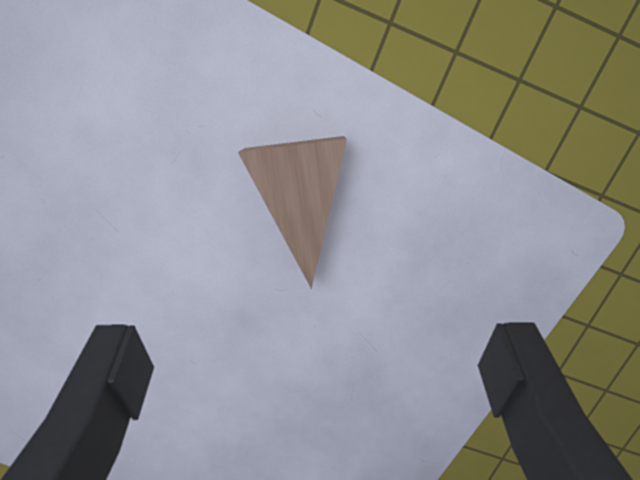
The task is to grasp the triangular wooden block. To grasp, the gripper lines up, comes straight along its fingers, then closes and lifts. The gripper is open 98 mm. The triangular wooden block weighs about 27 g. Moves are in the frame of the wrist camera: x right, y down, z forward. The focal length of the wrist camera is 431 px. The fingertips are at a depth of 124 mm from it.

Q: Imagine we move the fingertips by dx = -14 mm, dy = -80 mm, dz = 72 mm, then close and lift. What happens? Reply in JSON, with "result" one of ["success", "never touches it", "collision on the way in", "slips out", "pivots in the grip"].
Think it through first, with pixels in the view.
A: Open fingertips: (178, 130) and (393, 129)
Their height above the table: 32 mm
Way in: clear.
Between the pads: nothing. They close 6 mm short of it.
Answer: {"result": "never touches it"}
